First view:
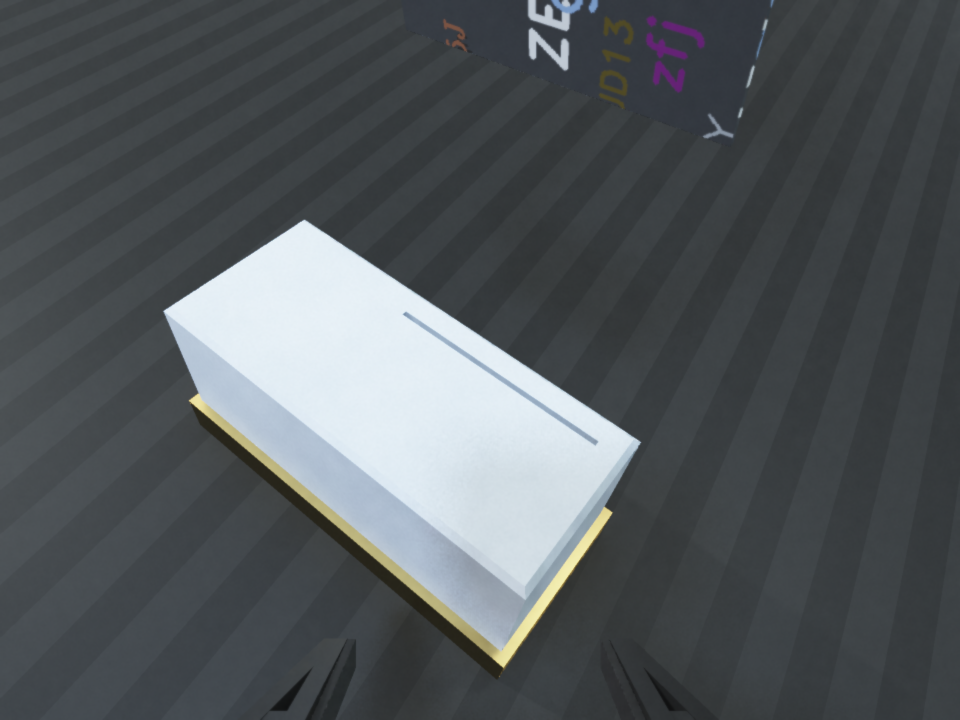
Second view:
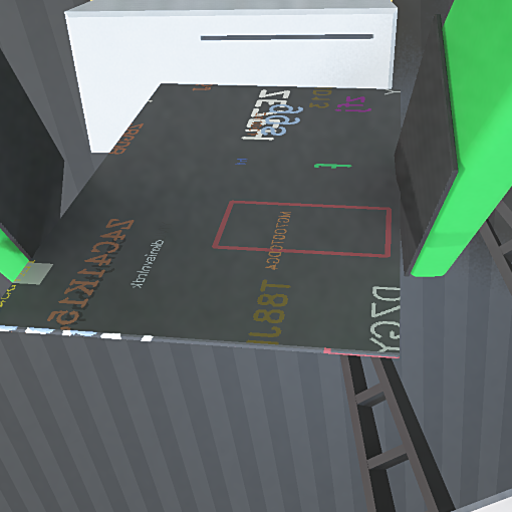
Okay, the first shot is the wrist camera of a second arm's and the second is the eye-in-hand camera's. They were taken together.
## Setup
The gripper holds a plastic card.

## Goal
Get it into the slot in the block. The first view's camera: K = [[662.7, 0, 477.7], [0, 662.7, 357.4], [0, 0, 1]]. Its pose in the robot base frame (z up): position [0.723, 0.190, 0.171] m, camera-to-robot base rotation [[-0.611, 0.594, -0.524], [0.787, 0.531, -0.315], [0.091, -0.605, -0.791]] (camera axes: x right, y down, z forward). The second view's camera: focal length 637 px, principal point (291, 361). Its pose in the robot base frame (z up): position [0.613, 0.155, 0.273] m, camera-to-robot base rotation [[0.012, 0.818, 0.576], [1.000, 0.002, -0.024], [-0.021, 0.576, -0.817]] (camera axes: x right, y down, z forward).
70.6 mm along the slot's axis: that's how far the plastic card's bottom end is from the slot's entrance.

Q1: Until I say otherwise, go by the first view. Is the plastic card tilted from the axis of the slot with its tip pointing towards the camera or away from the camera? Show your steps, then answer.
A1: If it were straight, the plastic card would be seen about 61° from end-on
It's seen about 57° from end-on
Its rear end leans 61 - 57 = 4° towards the camera, so its tip points away from the camera
=> Away
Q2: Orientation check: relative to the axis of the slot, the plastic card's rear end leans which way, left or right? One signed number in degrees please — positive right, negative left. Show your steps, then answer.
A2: Tip at (550, 81)
10 mm back along its center line: (551, 10)
If it were straight, that would be at (564, 8)
The difference has a component of 12.6 px left
At about 7.78 px/mm, that's 12.6 / 7.78 = 1.6 mm
Its rear end leans asin(1.6 / 10) = 9° that way, so its tip points right
=> -9
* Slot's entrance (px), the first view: (495, 374)
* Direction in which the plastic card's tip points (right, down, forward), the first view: [0.08, 0.57, 0.82]
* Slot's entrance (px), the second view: (286, 37)
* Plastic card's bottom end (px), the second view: (278, 87)
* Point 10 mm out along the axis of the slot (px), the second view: (285, 42)
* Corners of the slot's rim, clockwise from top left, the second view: (203, 35), (370, 33), (370, 38), (203, 40)
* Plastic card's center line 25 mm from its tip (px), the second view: (260, 135)
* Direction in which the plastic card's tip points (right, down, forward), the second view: [0.13, -0.68, 0.72]
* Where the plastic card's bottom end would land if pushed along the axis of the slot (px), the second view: (286, 37)
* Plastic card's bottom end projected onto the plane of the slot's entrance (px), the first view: (494, 374)
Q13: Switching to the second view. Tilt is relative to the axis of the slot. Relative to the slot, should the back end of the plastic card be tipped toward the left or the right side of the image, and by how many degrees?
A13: Toward the right side, 6 degrees
